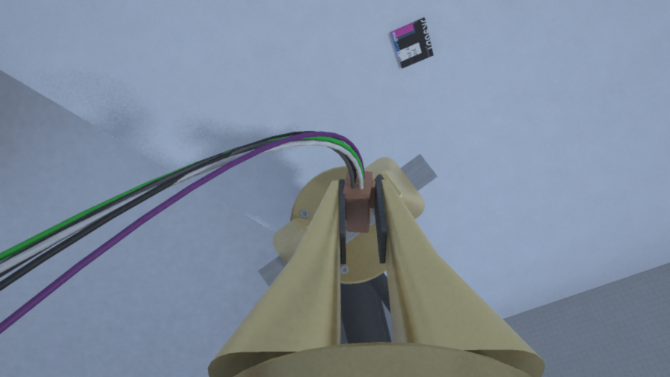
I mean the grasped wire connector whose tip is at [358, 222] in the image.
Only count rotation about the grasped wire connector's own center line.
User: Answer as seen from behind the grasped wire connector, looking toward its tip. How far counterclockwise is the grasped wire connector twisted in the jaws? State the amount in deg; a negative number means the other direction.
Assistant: -8
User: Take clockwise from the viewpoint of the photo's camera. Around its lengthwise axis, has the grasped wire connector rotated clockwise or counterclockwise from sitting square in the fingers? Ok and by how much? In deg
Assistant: 8 degrees clockwise
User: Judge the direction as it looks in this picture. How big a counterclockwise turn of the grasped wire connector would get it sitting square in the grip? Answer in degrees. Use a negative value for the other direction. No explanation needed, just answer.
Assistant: +8
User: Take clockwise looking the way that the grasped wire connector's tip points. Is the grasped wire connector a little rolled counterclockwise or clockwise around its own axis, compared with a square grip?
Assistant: clockwise
